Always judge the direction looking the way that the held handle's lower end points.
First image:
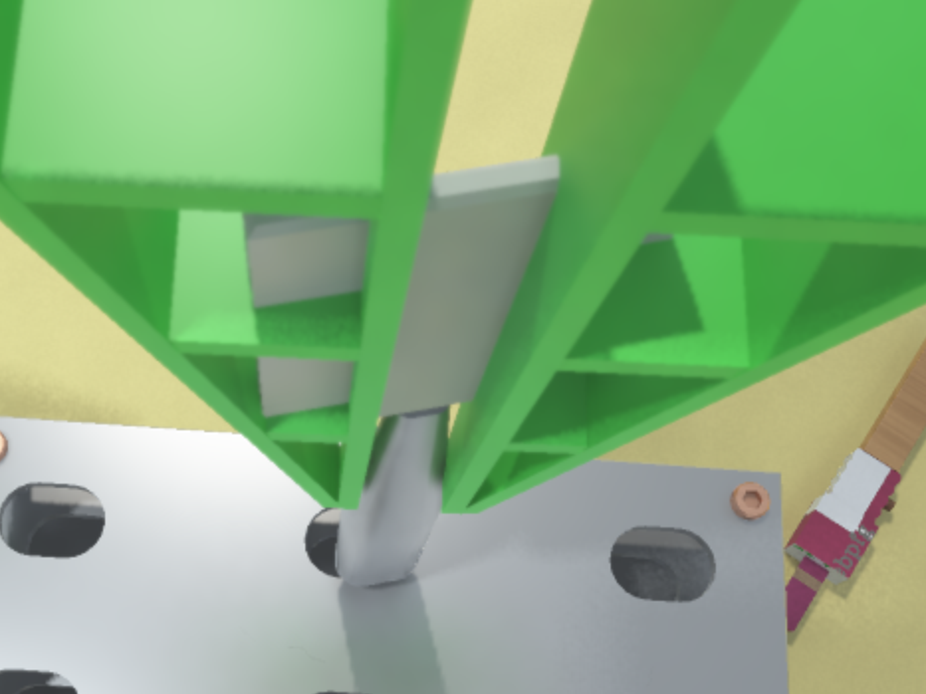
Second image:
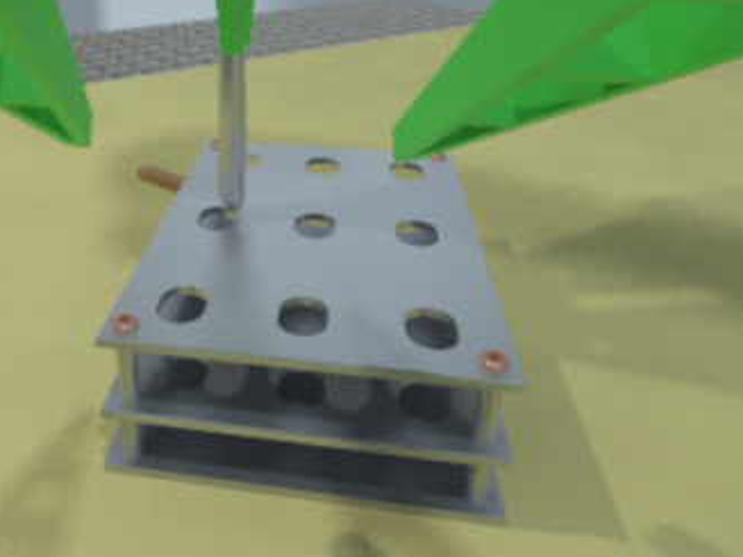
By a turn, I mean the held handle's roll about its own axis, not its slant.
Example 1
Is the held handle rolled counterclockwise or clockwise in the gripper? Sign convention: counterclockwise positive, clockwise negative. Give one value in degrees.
13.2
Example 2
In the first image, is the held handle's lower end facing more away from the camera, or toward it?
Away
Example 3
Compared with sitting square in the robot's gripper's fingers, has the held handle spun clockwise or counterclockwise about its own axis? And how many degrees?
13.2° counterclockwise
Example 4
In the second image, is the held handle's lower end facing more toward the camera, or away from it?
Away
